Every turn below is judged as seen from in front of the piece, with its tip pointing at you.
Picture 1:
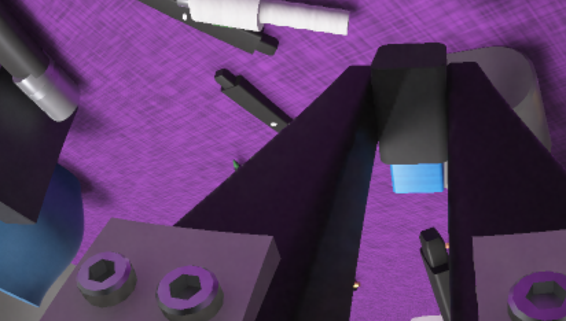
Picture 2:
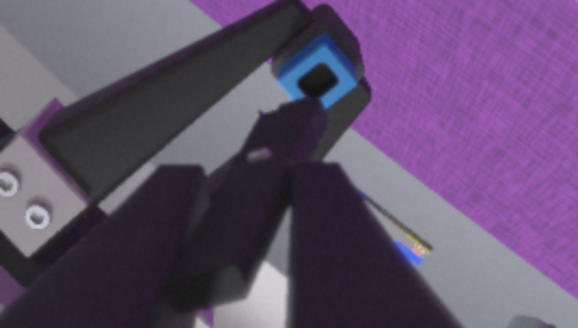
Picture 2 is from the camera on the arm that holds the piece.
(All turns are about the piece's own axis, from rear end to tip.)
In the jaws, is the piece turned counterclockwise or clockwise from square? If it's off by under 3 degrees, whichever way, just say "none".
Clockwise
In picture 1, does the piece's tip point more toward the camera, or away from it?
Toward
